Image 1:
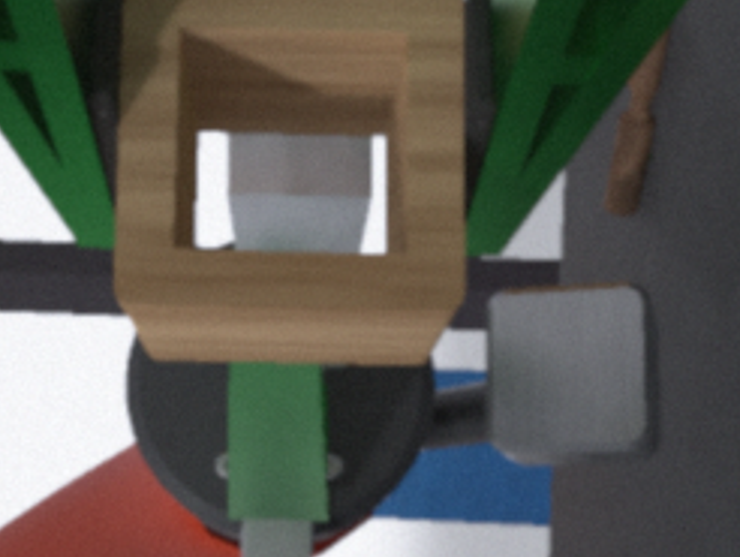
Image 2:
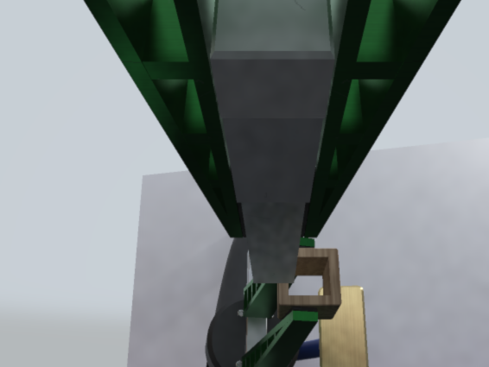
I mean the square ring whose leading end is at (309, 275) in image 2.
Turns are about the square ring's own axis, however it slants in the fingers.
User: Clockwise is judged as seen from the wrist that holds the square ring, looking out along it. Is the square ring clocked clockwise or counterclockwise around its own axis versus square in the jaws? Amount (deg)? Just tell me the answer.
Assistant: 0 degrees

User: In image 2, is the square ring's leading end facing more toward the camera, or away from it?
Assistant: Toward
